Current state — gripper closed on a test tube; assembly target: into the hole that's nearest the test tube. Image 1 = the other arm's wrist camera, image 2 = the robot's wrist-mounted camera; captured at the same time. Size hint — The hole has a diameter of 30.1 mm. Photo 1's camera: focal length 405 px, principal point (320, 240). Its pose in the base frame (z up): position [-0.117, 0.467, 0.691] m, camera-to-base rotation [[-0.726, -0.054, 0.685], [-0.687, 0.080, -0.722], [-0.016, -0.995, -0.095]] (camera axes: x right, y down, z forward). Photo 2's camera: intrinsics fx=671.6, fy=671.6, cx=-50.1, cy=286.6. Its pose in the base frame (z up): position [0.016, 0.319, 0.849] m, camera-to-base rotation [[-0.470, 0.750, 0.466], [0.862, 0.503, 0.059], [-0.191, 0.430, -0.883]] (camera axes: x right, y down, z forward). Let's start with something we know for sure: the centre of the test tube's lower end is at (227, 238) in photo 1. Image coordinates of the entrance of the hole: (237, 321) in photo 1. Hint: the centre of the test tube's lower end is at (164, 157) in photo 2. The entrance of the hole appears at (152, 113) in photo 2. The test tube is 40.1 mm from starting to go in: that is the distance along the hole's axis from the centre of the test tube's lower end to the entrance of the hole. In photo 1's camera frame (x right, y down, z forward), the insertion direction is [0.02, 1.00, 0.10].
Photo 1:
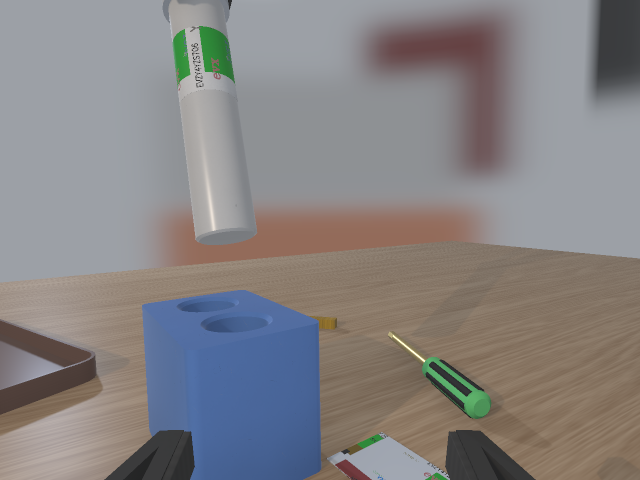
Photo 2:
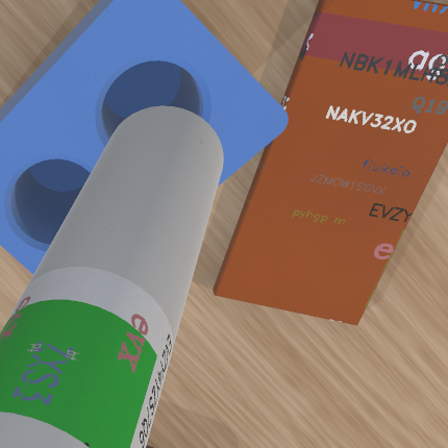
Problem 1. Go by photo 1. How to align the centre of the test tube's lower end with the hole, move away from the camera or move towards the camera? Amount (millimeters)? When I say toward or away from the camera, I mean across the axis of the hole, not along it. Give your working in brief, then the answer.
Photo 1: tip at (227, 238), hole at (237, 321)
Photo 2: tip at (164, 157), hole at (152, 113)
Let g be the gap along the axis, d the offset away from photo 1's camera, and s the offset to the right in photo 1
s ≈ -3.1 mm
In photo 1 it looks 38.8 mm out along the axis: 0.96 g + 0.28 d = 38.8
In photo 2 it looks -1.0 mm across the axis (right is positive): -1.0 d - 0.02 s = -1.0
Solving: g = 40.1 mm, d = 1.1 mm
Answer: towards, 1.1 mm

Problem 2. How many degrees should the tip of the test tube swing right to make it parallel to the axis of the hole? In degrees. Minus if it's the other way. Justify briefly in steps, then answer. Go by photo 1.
Tip at (227, 238)
50 mm back along its center line: (214, 141)
If it were straight, that would be at (223, 130)
The difference has a component of 10.0 px left
At about 2.15 px/mm, that's 10.0 / 2.15 = 4.7 mm
Its back end leans asin(4.7 / 50) = 5° that way, so its tip points right
Answer: -5

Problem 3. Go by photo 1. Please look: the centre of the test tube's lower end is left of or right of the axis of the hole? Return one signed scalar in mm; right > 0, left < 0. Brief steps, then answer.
Tip at (227, 238), hole at (237, 321)
Gap along the axis ≈ 40.1 mm
Pushed straight in, it lands at (230, 321)
Its miss has a component of 6.6 px left
Scale that way ≈ 2.13 px/mm
Offset = 6.6 / 2.13 = 3.1 mm
Answer: -3.1

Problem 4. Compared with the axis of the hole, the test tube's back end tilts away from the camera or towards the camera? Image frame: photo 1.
away

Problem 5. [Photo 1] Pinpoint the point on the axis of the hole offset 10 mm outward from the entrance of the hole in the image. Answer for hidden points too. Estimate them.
(236, 300)

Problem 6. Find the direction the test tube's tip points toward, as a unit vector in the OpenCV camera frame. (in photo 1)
[0.17, 0.97, -0.19]

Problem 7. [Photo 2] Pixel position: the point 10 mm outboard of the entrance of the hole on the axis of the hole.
(154, 119)

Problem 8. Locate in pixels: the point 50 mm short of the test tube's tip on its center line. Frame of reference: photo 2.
(117, 270)

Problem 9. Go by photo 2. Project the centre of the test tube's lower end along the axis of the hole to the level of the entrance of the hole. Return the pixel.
(152, 123)
